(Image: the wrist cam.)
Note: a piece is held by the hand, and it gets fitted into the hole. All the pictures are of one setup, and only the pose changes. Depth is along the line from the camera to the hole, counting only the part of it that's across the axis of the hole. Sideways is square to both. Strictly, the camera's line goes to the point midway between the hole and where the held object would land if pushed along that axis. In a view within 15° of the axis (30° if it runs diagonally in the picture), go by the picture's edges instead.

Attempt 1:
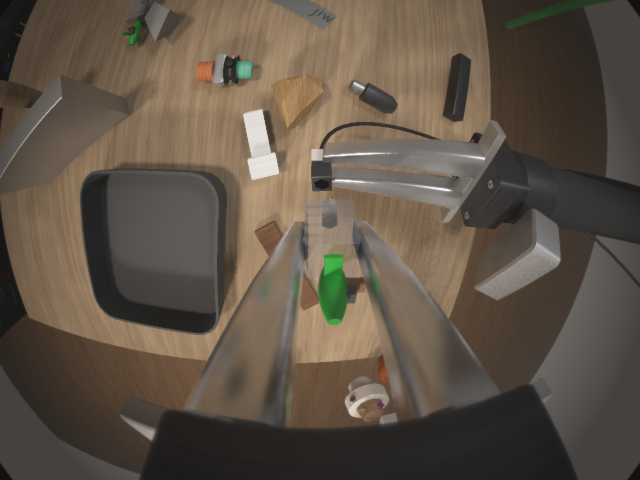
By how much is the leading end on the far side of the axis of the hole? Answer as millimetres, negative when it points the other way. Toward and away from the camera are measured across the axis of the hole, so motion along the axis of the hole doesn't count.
1

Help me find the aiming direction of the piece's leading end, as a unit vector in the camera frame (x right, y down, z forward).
[-0.01, -0.70, 0.71]

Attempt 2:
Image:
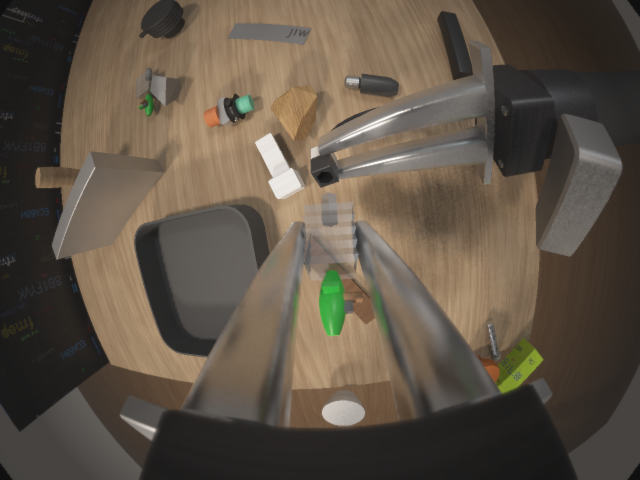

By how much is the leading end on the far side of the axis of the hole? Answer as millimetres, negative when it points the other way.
3

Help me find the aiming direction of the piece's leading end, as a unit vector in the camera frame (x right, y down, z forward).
[-0.01, -0.89, 0.46]

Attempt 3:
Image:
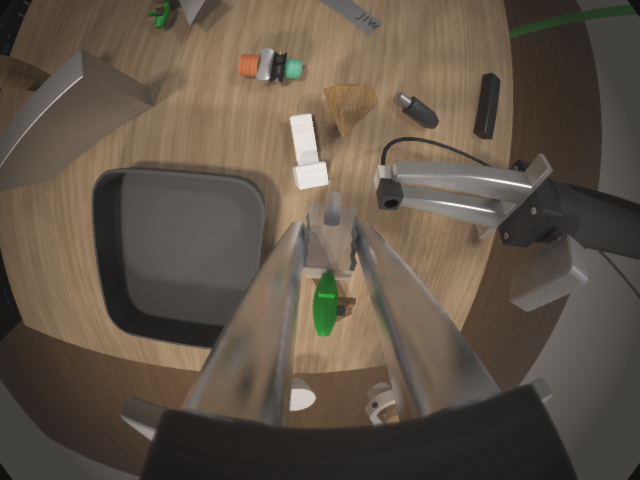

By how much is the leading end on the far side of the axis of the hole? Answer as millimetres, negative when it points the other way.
-16

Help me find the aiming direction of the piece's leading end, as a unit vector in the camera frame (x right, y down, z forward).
[0.08, -0.94, 0.34]

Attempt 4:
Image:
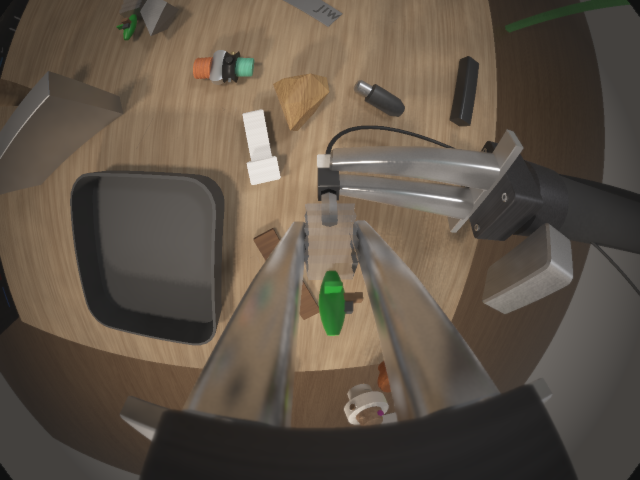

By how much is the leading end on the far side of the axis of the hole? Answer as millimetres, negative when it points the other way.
0

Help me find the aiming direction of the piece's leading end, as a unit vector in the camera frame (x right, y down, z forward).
[-0.01, -0.89, 0.46]

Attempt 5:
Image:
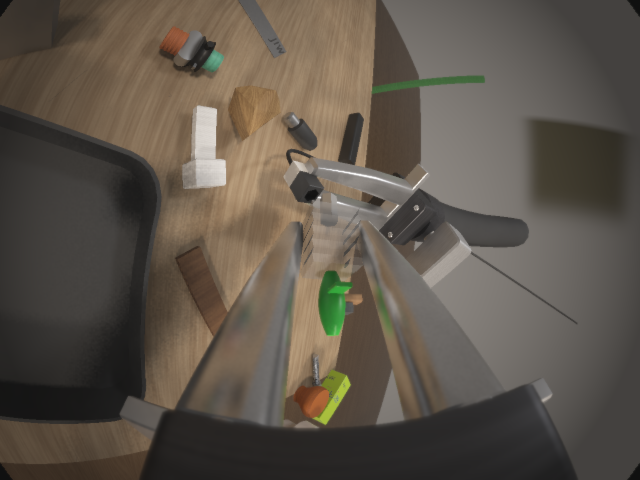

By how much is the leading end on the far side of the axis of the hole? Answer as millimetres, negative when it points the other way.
-5

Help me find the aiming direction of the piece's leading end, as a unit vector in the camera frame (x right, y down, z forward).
[-0.01, -0.89, 0.46]

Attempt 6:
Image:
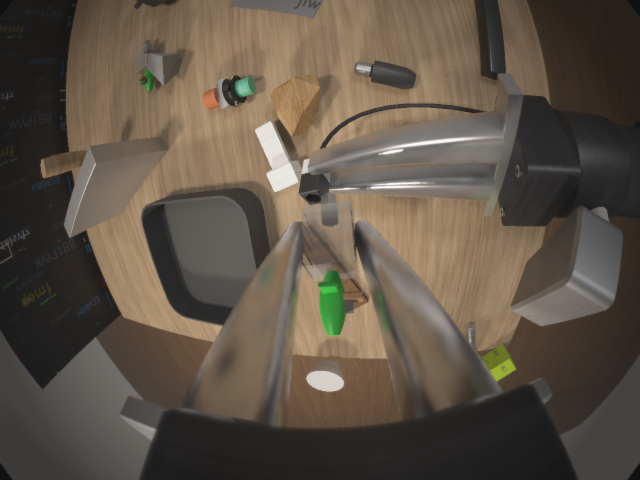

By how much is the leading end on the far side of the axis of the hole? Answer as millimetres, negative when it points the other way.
-4

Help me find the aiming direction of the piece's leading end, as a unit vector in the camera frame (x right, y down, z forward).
[-0.01, -0.89, 0.46]

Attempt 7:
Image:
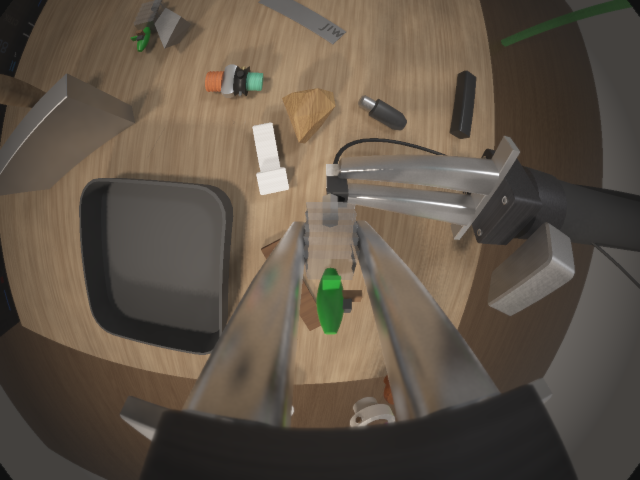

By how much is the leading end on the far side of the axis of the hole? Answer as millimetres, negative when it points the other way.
-5

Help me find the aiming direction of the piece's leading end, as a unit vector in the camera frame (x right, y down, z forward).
[0.02, -0.85, 0.53]

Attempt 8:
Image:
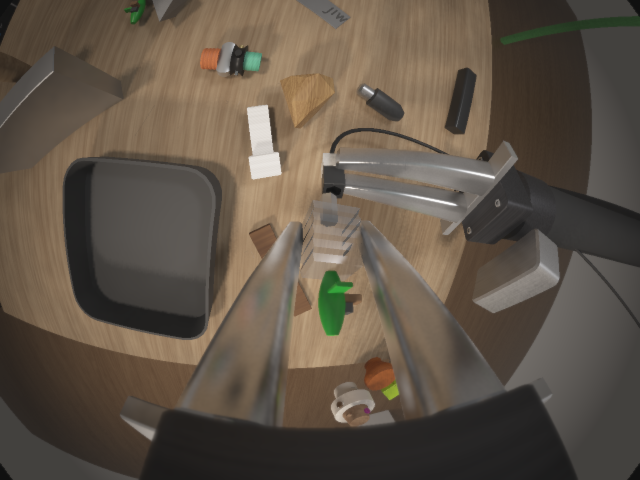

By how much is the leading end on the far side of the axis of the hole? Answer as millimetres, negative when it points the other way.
-2

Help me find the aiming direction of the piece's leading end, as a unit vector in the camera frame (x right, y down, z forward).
[-0.01, -0.89, 0.46]
